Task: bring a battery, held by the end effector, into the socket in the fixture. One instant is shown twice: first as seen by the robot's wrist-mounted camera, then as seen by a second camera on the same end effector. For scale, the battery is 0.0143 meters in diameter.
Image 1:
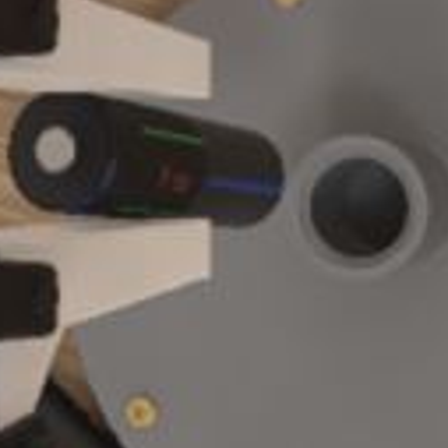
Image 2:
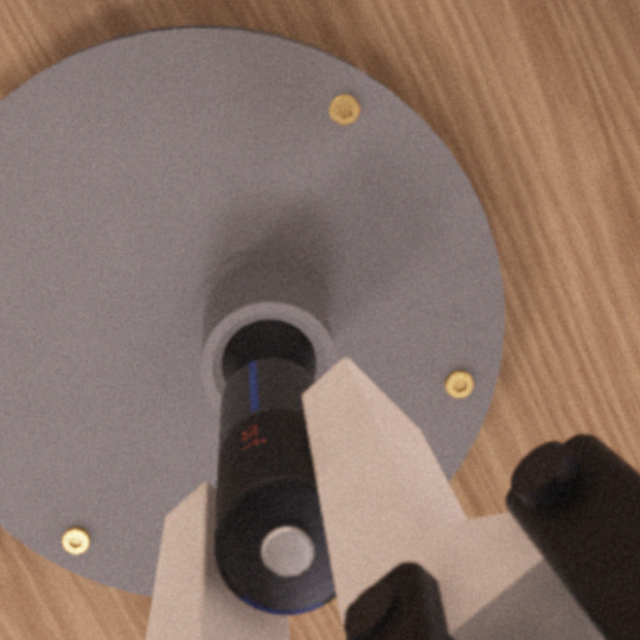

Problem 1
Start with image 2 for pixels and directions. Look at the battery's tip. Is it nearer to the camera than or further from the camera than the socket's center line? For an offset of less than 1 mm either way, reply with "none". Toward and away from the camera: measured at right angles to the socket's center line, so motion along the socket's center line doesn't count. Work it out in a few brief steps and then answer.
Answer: Image 2: tip at (271, 407), socket at (269, 367)
Image 1: tip at (239, 178), socket at (356, 207)
Let g be the gap along the axis, d the offset away from image 2's camera, and s the offset to the right in image 2
s ≈ -0.3 mm
In image 2 it looks 5.5 mm out along the axis: 0.35 g + 0.94 d = 5.5
In image 1 it looks 15.8 mm out along the axis: 0.25 g - 0.68 d - 0.7 s = 15.8
Solving: g = 38.9 mm, d = -8.6 mm
Final answer: nearer
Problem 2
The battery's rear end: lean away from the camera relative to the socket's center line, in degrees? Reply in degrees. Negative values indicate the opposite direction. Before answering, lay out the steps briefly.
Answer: Tip at (271, 407)
50 mm back along its center line: (287, 548)
If it were straight, that would be at (291, 604)
The difference has a component of 54.5 px nearer to the camera
At about 9.15 px/mm, that's 54.5 / 9.15 = 6.0 mm
Its rear end leans asin(6.0 / 50) = 7° that way, so its tip points further from the camera
Final answer: -7
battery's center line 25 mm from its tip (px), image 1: (160, 166)
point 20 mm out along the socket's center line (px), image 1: (324, 211)
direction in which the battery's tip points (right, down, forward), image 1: [0.43, 0.08, 0.90]
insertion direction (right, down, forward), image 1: [0.34, 0.00, 0.94]
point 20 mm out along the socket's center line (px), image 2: (274, 412)
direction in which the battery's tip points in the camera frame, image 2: [0.01, -0.15, 0.99]
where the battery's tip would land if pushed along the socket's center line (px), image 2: (263, 319)
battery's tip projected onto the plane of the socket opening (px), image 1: (314, 175)
